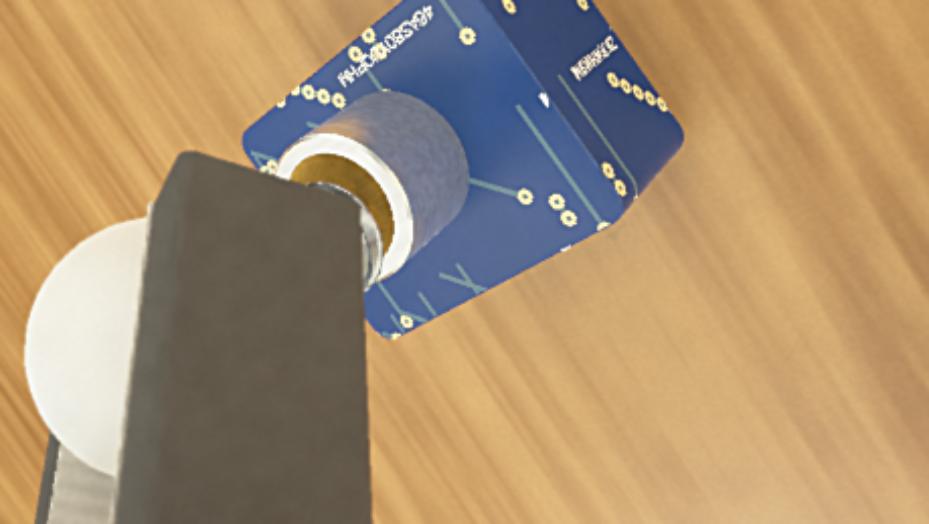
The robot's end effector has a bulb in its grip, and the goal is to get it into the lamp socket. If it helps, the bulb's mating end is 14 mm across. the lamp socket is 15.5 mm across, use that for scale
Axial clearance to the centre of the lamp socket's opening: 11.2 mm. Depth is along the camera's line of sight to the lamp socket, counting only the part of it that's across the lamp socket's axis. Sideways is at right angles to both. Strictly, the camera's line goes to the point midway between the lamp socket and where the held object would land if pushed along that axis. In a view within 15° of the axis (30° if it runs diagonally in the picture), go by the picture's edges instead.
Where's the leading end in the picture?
[333, 237]

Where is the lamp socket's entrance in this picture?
[339, 211]

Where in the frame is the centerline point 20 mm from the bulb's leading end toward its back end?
[223, 308]

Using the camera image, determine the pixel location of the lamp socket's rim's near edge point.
[377, 180]

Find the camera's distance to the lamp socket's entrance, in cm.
14.8 cm

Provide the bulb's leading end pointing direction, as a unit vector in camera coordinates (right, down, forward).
[0.56, -0.36, 0.75]

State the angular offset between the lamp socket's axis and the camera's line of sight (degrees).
42°

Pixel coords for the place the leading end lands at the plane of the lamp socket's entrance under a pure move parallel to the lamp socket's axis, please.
[384, 196]

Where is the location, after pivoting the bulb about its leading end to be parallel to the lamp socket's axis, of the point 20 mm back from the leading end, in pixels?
[226, 324]

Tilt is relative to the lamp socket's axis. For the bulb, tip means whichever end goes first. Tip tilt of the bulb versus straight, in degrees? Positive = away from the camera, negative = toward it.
+3°

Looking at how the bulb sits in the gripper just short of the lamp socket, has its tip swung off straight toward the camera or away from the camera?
Its tip has swung 3° away from the camera.

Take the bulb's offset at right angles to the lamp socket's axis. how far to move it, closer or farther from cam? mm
farther, 7.1 mm

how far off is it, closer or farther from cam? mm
closer, 7.1 mm
